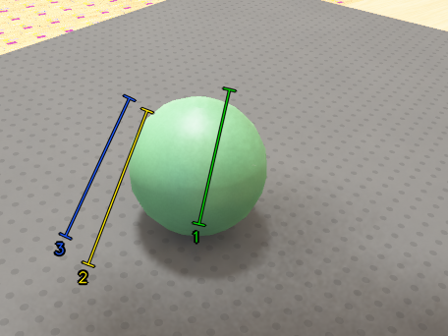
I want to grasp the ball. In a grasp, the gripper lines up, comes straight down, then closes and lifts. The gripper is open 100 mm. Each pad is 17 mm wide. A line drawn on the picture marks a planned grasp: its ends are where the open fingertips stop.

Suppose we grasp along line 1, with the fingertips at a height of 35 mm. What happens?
It's held firmly, and lifts cleanly.
